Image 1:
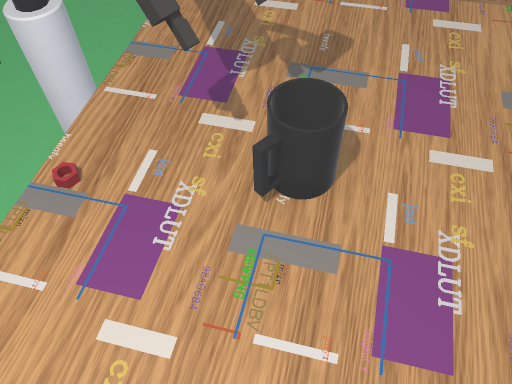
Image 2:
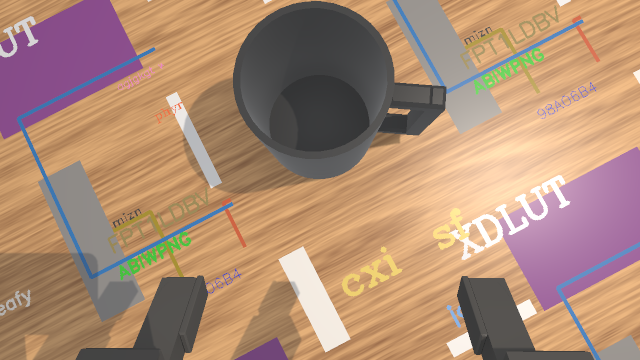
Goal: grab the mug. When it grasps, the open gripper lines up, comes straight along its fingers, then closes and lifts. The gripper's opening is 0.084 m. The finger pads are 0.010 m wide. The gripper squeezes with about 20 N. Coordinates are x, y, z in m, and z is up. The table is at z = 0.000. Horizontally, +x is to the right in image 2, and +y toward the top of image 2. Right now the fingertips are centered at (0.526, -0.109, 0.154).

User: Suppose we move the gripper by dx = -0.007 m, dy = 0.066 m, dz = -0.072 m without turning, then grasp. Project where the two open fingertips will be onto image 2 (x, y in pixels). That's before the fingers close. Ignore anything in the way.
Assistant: (236, 133) and (400, 132)

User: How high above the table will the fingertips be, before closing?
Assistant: 0.082 m

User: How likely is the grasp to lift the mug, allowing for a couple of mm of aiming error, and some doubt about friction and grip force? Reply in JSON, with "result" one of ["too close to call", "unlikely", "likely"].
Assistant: {"result": "too close to call"}
